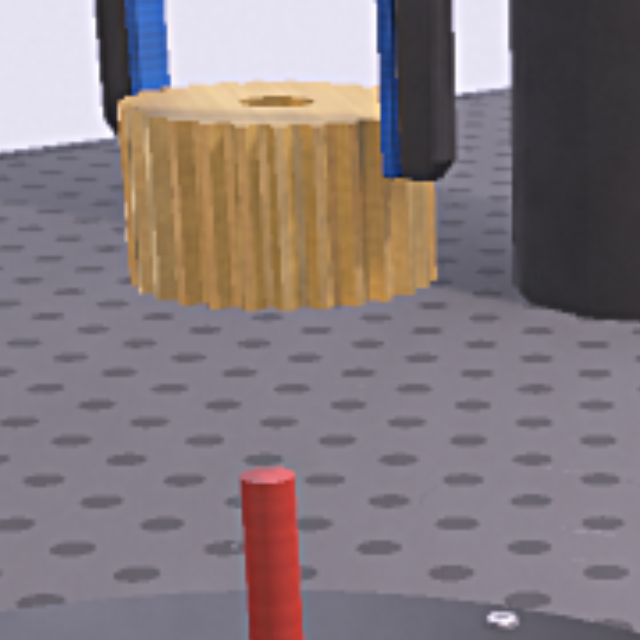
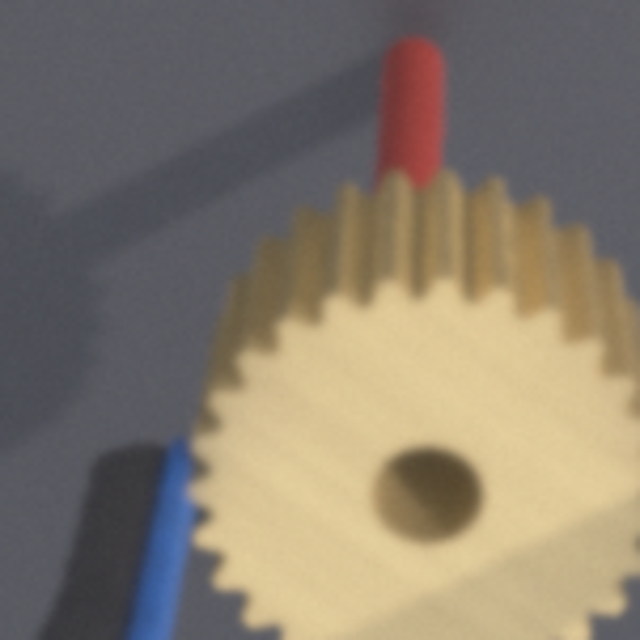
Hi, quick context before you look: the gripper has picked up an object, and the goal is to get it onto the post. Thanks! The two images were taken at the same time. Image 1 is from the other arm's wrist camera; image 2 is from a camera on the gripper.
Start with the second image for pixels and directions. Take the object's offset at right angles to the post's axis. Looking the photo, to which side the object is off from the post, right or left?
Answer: Right
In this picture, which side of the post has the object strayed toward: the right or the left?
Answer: It has strayed toward the right.
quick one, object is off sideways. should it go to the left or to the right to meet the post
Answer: to the left
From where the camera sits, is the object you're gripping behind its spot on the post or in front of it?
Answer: In front
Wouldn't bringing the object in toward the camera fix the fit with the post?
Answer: No
